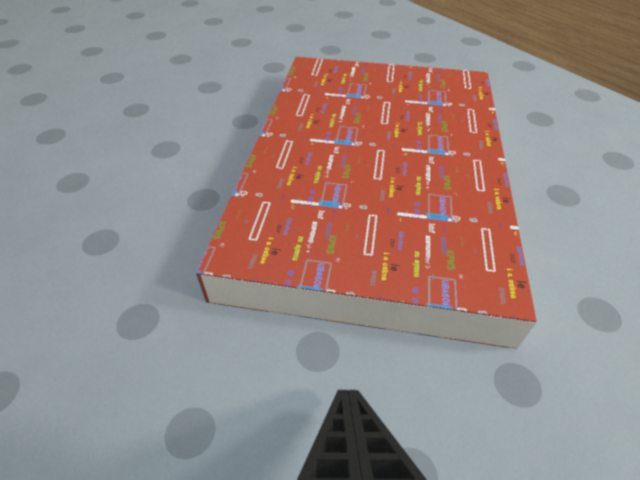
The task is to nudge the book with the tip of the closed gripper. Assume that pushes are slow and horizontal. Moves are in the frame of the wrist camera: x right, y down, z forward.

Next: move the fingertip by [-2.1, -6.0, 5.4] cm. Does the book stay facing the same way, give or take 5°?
No.

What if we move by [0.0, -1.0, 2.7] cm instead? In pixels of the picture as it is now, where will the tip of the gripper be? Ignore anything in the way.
[343, 349]
